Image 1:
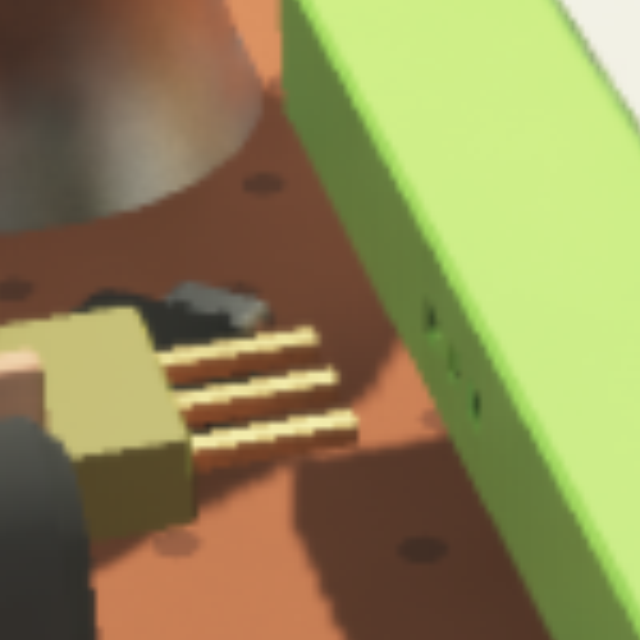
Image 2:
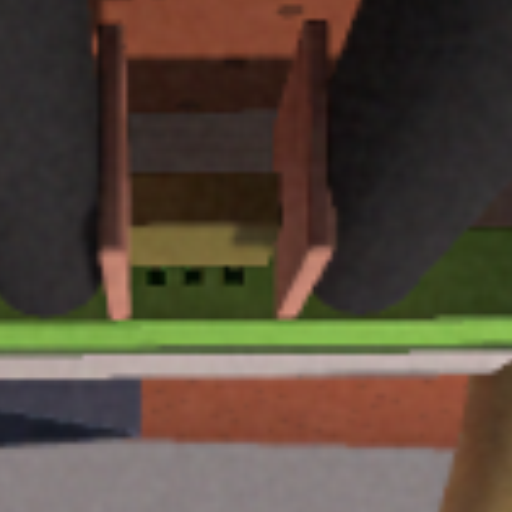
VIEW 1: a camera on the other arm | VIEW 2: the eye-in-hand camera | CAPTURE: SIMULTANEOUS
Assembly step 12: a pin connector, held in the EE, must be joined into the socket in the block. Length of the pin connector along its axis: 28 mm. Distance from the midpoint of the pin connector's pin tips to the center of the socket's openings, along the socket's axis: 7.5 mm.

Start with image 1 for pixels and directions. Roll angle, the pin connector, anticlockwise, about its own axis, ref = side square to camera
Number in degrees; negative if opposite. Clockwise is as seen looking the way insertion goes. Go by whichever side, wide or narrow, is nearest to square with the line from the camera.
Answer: -32.0
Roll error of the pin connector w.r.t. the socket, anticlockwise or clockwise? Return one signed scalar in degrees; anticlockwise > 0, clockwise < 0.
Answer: 0.0
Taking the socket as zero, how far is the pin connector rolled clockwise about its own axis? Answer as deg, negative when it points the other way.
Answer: 0.0
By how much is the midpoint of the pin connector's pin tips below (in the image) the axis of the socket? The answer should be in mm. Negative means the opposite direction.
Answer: 0.1
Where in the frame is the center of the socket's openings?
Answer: (452, 365)
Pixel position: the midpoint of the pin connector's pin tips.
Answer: (334, 385)
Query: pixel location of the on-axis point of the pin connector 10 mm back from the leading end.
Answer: (174, 411)
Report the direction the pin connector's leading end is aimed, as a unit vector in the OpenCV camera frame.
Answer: [0.95, -0.16, 0.26]
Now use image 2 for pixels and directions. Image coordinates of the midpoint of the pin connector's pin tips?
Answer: (194, 262)
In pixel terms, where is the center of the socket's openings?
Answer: (194, 275)
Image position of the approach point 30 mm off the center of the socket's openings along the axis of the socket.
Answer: (203, 214)
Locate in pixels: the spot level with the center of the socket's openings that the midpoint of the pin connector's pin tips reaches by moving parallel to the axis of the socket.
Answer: (192, 275)
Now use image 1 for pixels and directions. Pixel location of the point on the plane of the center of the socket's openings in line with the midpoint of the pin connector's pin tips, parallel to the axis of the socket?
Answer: (453, 366)
